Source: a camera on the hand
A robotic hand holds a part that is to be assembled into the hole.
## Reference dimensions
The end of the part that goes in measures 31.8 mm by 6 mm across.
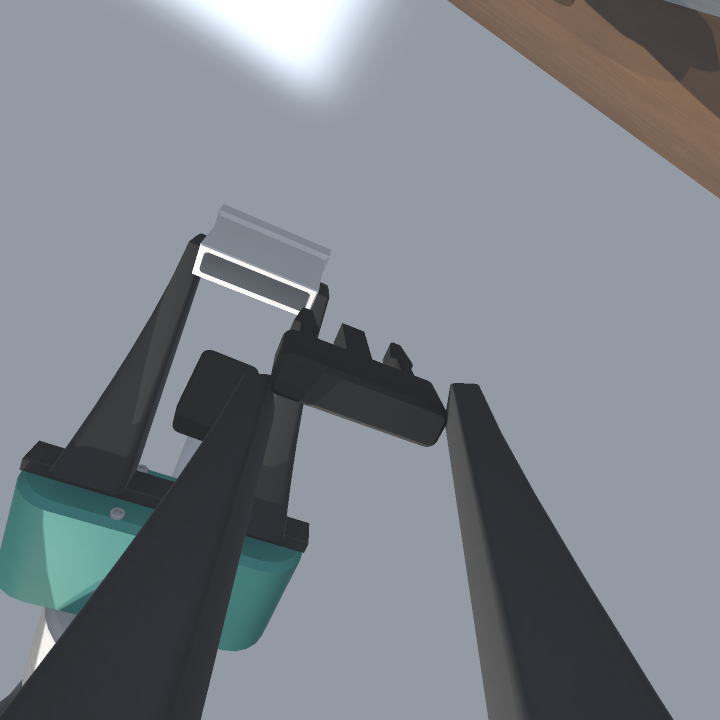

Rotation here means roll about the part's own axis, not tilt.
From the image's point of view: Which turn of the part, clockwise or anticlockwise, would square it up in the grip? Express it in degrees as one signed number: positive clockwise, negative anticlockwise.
-21
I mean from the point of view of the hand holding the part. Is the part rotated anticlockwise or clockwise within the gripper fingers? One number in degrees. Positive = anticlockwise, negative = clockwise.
-21
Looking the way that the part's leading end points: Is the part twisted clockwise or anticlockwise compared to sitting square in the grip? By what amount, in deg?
21 degrees clockwise
